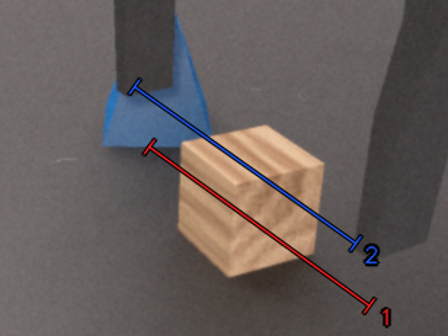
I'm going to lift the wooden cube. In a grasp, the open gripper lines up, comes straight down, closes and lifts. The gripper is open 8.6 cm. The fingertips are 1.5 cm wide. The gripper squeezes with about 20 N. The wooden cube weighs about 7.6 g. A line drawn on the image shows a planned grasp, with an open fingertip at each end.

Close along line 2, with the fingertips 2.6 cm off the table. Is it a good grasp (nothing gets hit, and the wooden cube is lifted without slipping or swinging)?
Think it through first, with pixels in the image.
Open fingertips: (134, 86) and (355, 243)
Way in: clear.
Between the pads: nothing. They close 0.3 cm short of it.
Answer: No.
